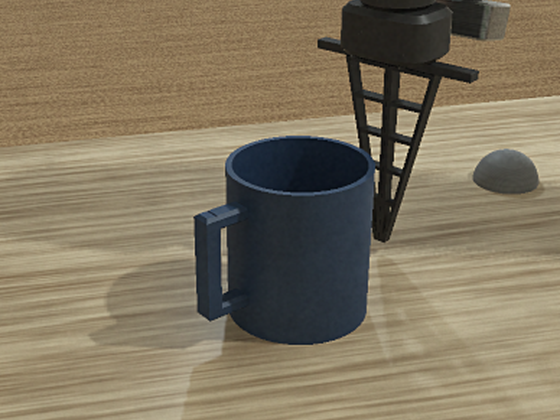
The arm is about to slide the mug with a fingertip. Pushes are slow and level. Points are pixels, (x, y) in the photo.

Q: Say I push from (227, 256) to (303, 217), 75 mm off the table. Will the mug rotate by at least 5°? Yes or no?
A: Yes
